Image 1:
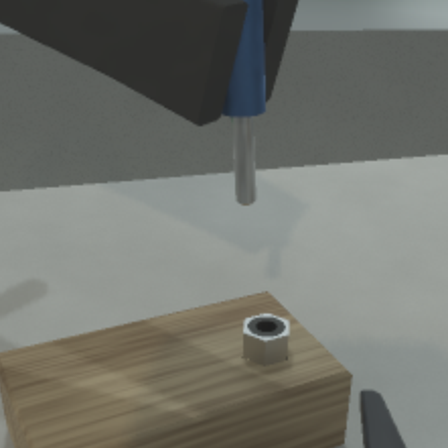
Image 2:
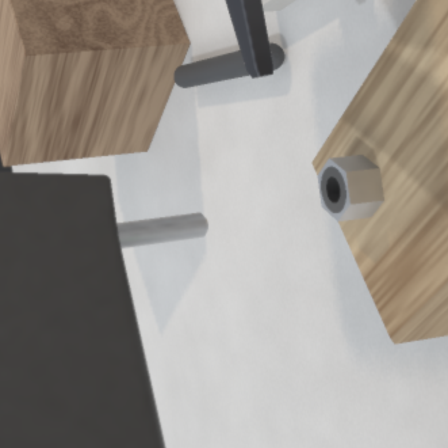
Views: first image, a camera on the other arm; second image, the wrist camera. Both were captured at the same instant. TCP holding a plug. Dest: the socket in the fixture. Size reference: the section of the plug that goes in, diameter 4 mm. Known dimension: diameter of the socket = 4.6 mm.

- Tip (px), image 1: (246, 202)
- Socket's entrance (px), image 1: (266, 326)
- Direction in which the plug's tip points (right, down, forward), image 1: [-0.01, 0.85, 0.53]
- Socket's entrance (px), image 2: (333, 189)
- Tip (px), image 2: (204, 224)
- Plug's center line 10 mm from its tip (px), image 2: (147, 232)
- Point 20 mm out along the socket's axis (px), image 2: (226, 202)
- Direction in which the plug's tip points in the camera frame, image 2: [0.95, -0.10, 0.30]
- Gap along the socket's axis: 2.6 cm
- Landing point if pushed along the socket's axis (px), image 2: (351, 206)
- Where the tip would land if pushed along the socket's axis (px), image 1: (244, 317)

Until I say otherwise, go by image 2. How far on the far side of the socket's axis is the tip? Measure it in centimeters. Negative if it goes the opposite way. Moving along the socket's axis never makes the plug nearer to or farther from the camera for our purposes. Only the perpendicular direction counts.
-0.5

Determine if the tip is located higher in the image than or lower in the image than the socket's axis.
Lower

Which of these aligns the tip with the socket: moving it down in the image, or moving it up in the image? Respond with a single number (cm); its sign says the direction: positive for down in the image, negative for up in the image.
-0.3

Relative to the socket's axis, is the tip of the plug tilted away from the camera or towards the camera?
Away

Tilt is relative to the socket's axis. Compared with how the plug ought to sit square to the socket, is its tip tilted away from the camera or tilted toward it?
Away from the camera

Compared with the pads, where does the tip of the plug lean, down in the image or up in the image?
Down
